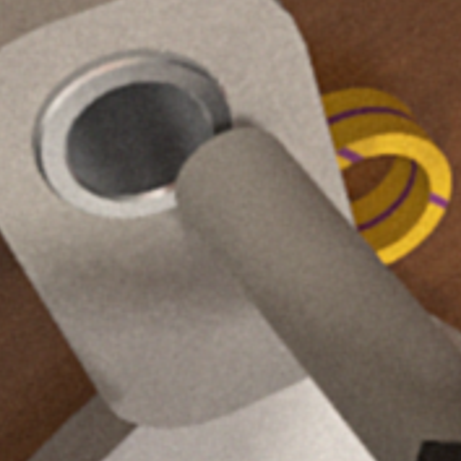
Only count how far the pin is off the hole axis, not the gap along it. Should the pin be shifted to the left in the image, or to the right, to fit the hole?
It should be shifted to the left.
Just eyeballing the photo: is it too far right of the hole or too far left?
It's too far right.
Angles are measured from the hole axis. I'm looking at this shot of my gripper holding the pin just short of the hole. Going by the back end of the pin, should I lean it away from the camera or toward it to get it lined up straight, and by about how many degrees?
Toward the camera, 5°
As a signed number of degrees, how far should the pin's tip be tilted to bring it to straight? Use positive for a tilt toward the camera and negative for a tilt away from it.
-5°
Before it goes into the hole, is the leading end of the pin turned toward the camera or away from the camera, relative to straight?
toward
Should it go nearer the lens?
Yes
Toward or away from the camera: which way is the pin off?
Away from the camera
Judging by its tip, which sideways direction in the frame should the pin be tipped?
Right
